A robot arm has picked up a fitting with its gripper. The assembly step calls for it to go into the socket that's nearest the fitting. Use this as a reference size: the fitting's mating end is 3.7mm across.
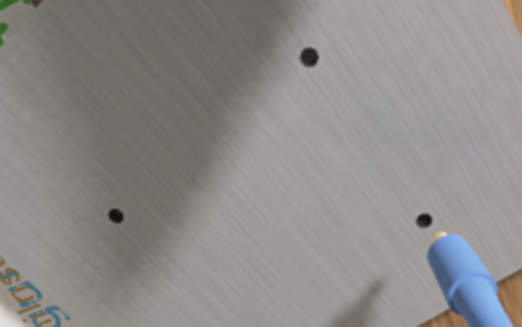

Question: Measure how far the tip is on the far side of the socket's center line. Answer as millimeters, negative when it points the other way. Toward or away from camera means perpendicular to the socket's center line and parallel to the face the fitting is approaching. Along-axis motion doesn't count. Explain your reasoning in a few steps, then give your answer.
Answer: Tip at (439, 239), socket at (424, 220)
Gap along the axis ≈ 12.9 mm
Pushed straight in, it lands at (434, 212)
Its miss has a component of 5.3 px toward the camera
Scale that way ≈ 3.69 px/mm
Offset = 5.3 / 3.69 = 1.4 mm
So: -1.4
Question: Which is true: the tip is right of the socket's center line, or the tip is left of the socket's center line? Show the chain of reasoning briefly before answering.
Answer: Tip at (439, 239), socket at (424, 220)
Gap along the axis ≈ 12.9 mm
Pushed straight in, it lands at (434, 212)
Its miss has a component of 11.3 px right
Scale that way ≈ 4.2 px/mm
Offset = 11.3 / 4.2 = 2.7 mm
So: right
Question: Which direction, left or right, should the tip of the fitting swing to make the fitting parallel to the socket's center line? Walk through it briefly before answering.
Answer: Tip at (439, 239)
30 mm back along its center line: (480, 308)
If it were straight, that would be at (453, 312)
The difference has a component of 27.8 px right
At about 5.16 px/mm, that's 27.8 / 5.16 = 5.4 mm
Its rear end leans asin(5.4 / 30) = 10° that way, so its tip points left
So: right
